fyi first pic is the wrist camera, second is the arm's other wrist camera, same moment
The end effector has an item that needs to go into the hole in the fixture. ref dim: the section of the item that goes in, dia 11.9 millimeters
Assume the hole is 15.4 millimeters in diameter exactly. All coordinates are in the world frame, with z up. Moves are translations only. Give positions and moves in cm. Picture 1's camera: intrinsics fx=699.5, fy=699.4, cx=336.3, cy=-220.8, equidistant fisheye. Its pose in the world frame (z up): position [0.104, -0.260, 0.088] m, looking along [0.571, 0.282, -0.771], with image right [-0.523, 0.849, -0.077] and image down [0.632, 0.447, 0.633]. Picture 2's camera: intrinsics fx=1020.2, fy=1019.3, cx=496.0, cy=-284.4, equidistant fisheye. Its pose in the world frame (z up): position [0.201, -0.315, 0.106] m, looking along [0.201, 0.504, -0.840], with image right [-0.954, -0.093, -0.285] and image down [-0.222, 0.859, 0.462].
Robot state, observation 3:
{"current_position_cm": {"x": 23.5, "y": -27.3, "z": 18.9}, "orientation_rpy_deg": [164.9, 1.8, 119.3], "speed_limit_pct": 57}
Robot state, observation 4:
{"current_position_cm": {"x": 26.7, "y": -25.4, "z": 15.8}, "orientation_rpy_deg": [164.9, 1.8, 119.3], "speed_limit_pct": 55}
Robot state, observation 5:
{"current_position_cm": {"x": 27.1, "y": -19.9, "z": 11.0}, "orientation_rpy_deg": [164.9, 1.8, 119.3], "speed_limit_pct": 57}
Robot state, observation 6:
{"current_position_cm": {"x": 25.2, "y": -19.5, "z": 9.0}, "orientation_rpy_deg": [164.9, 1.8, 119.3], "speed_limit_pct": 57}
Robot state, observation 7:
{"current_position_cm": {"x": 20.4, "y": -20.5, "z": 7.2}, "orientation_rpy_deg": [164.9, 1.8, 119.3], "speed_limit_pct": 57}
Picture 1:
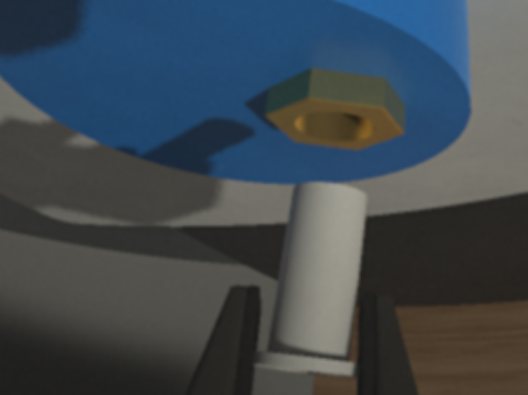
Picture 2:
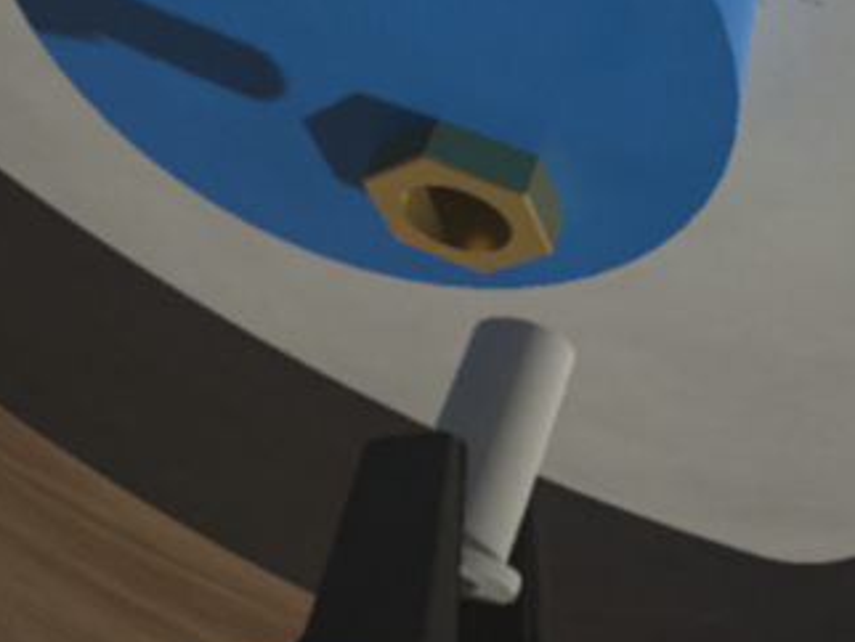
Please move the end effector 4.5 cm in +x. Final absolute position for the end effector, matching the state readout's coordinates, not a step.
{"x": 24.9, "y": -20.5, "z": 7.2}

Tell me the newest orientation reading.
[164.9, 1.8, 119.3]

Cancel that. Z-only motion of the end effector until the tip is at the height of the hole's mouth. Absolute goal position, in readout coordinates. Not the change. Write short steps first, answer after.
Now at {"x": 20.4, "y": -20.5, "z": 7.2}
Move by {"x": 0.0, "y": 0.0, "z": -1.8}
x: 20.4 + 0.0 = 20.4
y: -20.5 + 0.0 = -20.5
z: 7.2 - 1.8 = 5.4
Final answer: {"x": 20.4, "y": -20.5, "z": 5.4}
